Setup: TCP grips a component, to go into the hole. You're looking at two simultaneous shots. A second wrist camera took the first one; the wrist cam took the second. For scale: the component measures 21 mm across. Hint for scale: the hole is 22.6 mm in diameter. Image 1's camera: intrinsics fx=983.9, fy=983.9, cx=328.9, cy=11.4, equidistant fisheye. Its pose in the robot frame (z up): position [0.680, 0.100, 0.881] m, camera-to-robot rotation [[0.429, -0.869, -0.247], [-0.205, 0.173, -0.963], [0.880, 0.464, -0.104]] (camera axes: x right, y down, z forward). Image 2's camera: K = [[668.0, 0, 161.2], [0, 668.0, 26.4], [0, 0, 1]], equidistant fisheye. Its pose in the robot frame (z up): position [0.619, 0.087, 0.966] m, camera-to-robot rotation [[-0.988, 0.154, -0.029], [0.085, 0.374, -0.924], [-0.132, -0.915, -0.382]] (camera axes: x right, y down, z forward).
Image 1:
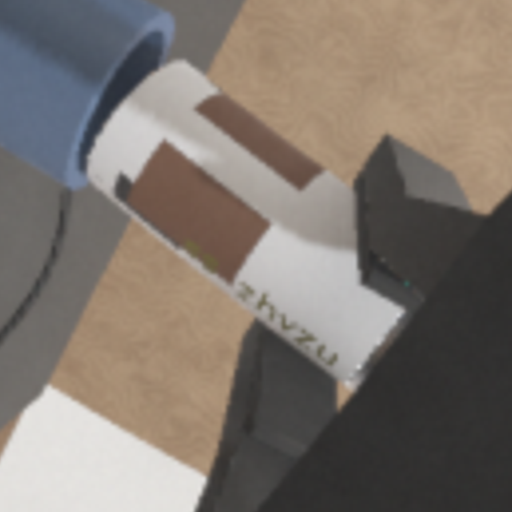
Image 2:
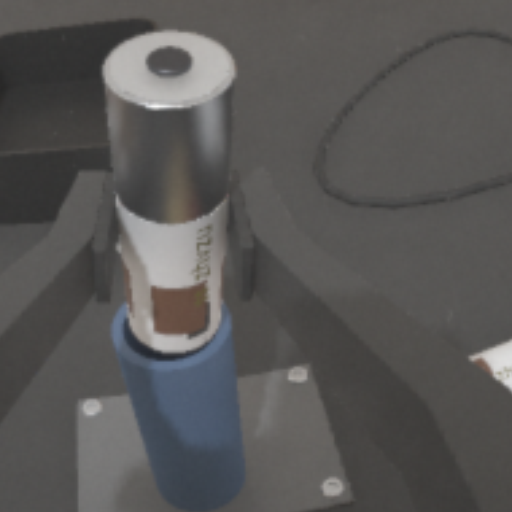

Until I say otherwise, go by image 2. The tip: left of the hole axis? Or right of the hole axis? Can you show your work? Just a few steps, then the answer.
Tip at [174, 314], hole at [170, 324]
Gap along the axis ≈ 3.3 mm
Pushed straight in, it lands at [176, 323]
Its miss has a component of 5.6 px right
Scale that way ≈ 4.33 px/mm
Offset = 5.6 / 4.33 = 1.3 mm
Answer: right

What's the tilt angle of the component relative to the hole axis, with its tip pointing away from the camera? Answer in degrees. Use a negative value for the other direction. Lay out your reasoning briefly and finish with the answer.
If it were straight, the component would be seen about 43° from end-on
It's seen about 34° from end-on
Its back end leans 43 - 34 = 9° towards the camera, so its tip points away from the camera
Answer: 9

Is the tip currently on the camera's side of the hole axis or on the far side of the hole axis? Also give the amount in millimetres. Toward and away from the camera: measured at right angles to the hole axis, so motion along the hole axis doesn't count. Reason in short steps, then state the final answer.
Image 2: tip at [174, 314], hole at [170, 324]
Image 1: tip at [138, 121], hole at [121, 102]
Let g be the gap along the axis, d the offset away from image 2's camera, and s the offset to the right in image 2
s ≈ 1.3 mm
In image 2 it looks 2.0 mm out along the axis: 0.67 g + 0.74 d = 2.0
In image 1 it looks 3.3 mm out along the axis: 0.97 g + 0.22 d + 0.11 s = 3.3
Solving: g = 3.3 mm, d = -0.3 mm
Answer: 0.3 mm to the camera's side

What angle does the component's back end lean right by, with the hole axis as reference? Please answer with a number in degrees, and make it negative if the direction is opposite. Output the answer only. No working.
5
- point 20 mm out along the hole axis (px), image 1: [248, 173]
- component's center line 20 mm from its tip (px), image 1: [250, 211]
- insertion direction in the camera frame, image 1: [-0.88, -0.46, 0.10]
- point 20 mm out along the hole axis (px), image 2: [159, 263]
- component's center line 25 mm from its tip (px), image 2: [173, 247]
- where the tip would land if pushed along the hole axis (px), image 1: [118, 110]

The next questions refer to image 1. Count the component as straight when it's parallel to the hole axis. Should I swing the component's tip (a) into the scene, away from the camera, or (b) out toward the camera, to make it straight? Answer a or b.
b

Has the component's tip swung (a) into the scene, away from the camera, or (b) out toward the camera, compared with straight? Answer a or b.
a
